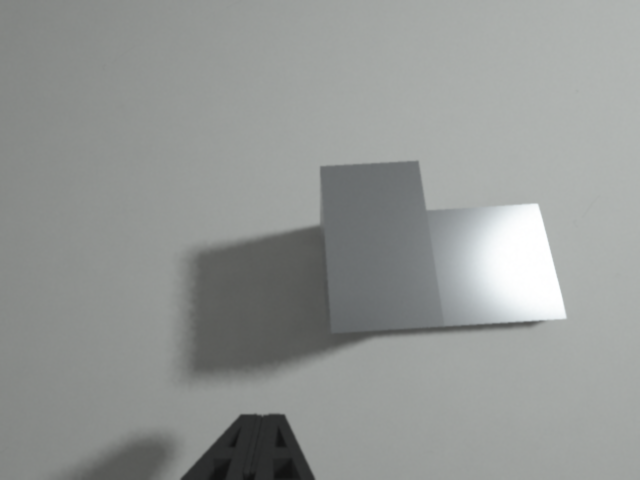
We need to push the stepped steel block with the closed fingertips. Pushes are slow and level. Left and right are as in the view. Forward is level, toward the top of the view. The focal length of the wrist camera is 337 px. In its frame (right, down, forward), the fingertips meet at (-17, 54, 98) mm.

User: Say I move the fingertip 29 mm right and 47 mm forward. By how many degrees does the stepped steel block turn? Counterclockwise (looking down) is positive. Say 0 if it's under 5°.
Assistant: -16
